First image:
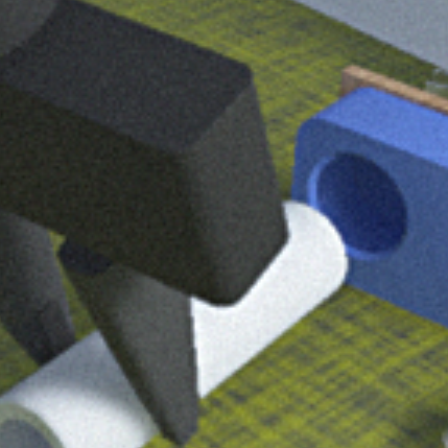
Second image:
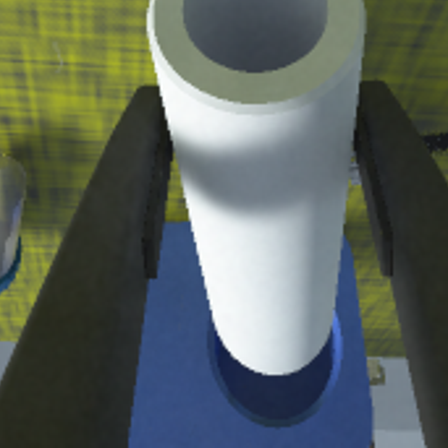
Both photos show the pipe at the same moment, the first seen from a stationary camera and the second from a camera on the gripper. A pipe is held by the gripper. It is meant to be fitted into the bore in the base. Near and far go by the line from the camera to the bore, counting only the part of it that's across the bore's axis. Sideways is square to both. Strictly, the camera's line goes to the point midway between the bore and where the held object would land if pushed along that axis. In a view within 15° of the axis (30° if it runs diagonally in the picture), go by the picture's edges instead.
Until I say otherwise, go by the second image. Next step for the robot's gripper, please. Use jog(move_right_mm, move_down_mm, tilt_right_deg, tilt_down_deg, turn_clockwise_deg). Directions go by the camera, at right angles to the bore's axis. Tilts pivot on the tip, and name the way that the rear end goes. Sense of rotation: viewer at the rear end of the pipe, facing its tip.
jog(-0.1, 1.0, 0, 0, 0)
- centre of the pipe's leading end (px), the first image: (302,249)
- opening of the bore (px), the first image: (357,207)
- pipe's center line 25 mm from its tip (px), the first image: (257,283)
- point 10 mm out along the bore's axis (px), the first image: (341,219)
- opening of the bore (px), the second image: (273,336)
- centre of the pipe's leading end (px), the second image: (272,295)
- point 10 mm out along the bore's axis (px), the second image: (273,326)
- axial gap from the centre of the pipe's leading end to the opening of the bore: 0.0325 m
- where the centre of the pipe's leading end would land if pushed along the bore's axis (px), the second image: (273,332)
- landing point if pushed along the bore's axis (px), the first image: (356,209)
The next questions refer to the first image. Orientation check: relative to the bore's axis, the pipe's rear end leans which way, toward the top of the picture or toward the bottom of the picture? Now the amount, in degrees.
0.3 degrees down
